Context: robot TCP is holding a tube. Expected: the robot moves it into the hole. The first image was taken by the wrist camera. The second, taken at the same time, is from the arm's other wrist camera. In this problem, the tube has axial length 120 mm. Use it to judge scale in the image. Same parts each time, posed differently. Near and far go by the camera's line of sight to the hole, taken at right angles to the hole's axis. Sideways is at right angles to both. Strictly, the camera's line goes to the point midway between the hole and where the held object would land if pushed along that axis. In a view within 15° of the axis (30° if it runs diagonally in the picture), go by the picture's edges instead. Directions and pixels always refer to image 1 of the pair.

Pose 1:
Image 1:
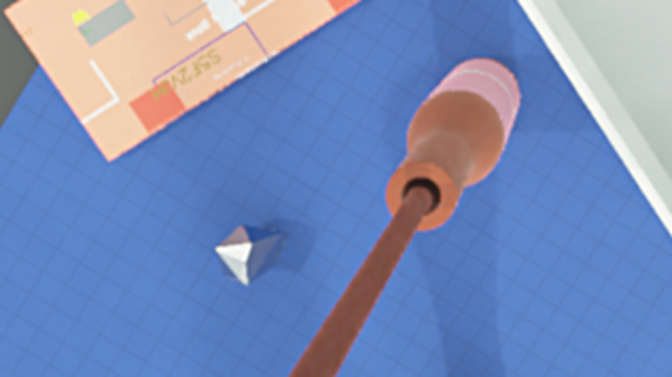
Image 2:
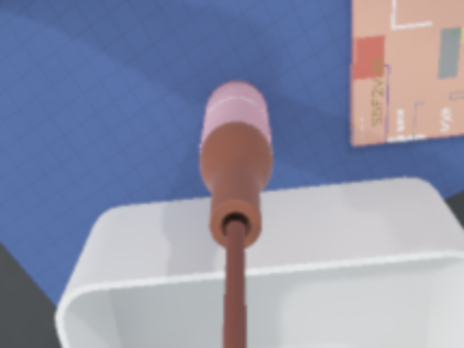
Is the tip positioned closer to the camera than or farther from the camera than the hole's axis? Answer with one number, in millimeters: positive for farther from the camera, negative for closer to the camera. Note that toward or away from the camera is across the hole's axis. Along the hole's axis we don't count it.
0.0
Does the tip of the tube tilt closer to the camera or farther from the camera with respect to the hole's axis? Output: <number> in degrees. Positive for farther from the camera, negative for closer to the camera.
0.0
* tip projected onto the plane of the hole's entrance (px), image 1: (421, 196)

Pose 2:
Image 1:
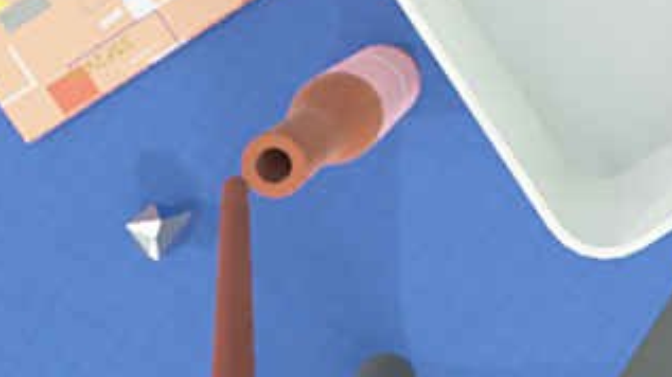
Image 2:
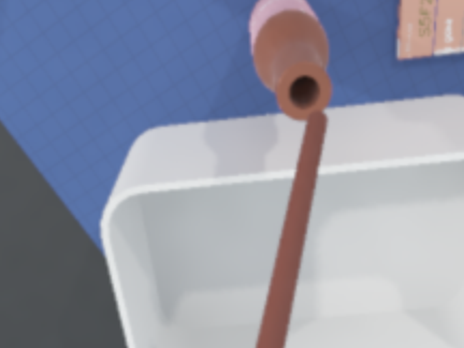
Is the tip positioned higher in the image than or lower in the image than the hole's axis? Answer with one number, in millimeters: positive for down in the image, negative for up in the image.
-1.6
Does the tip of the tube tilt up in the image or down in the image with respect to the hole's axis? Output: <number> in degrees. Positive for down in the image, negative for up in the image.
-2.2
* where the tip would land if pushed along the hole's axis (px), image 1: (274, 159)

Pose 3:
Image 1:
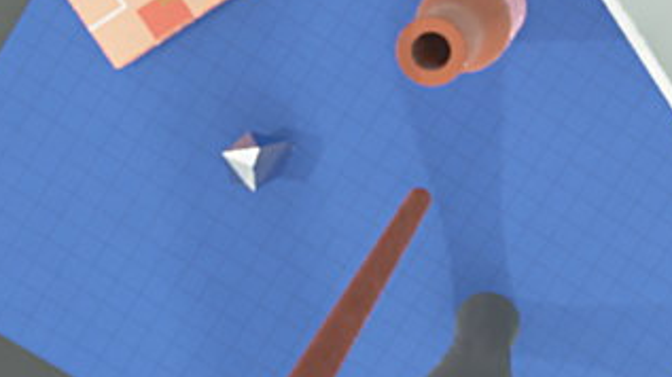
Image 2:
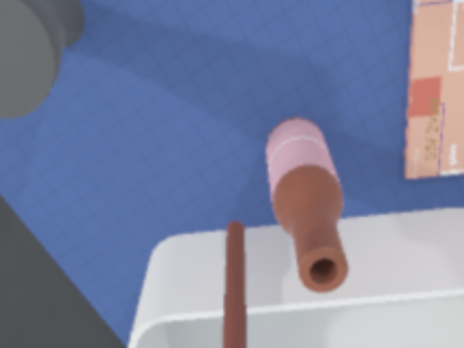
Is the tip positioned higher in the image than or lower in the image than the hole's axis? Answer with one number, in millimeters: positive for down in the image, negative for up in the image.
31.0
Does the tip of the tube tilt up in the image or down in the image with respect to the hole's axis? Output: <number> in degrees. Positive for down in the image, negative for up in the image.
0.0
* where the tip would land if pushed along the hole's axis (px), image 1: (423, 191)

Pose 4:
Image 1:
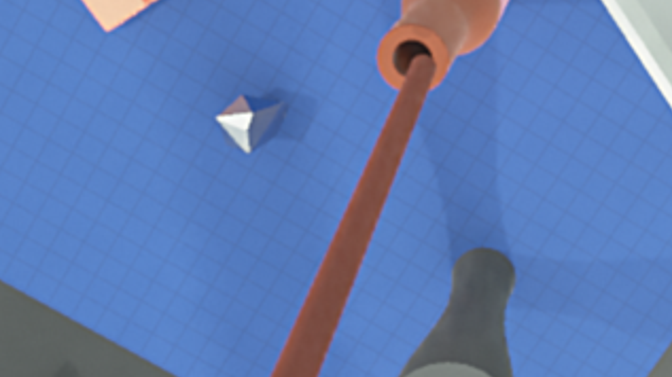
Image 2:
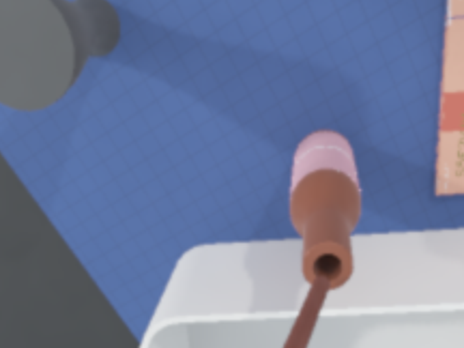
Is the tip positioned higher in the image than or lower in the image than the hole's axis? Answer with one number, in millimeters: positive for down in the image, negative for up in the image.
0.1
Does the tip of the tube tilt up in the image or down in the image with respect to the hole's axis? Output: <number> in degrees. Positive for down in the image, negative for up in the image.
-9.7
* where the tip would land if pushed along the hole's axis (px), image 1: (428, 59)

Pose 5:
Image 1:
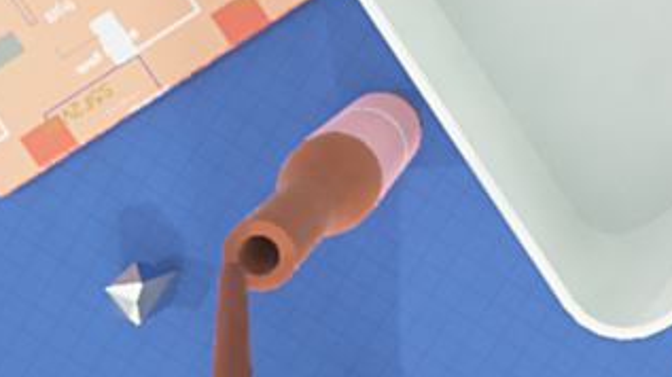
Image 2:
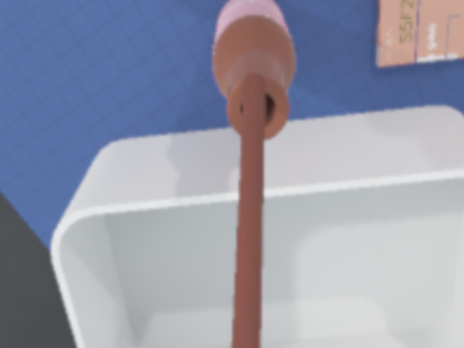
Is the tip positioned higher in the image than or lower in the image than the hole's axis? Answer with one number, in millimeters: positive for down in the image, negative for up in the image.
3.8
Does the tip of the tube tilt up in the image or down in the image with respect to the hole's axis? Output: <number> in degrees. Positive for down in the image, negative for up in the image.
7.7
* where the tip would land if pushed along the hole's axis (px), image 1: (234, 273)

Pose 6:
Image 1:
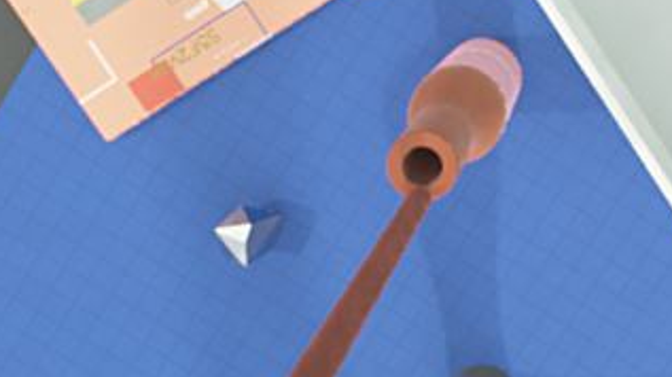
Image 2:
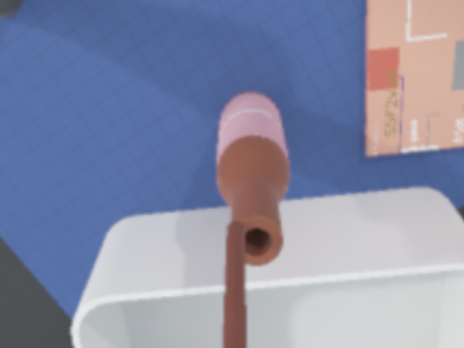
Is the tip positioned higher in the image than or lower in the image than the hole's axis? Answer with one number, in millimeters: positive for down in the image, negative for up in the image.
7.1
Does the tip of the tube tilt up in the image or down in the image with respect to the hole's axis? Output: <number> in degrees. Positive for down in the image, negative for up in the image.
0.0
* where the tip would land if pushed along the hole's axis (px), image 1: (419, 199)
